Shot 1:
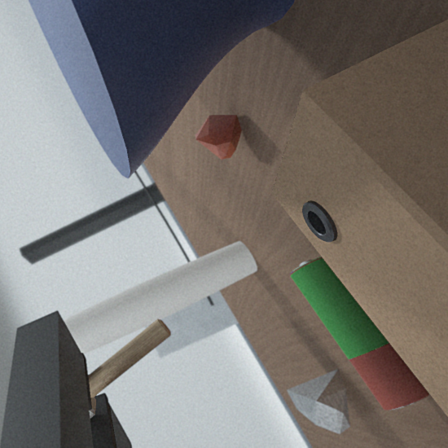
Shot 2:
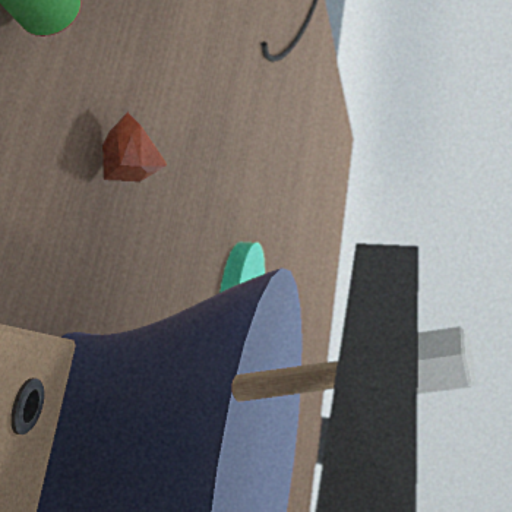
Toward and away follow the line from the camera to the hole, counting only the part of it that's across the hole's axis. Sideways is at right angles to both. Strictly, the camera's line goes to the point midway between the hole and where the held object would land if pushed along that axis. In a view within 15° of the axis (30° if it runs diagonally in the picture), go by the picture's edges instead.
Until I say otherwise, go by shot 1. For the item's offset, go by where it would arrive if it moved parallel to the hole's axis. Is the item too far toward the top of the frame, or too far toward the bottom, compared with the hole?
Too far toward the bottom

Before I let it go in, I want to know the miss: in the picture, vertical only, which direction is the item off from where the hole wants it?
Down

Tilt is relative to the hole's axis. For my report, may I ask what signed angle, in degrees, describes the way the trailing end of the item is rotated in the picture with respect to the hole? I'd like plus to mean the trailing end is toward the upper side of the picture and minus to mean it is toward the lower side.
-13°

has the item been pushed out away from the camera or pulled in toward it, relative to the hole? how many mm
pushed out away from the camera, 4.3 mm

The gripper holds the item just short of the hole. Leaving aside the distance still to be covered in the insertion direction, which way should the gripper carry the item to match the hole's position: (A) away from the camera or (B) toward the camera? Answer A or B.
B

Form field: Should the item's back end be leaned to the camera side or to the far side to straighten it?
The back end should be leaned 8° to the camera side.
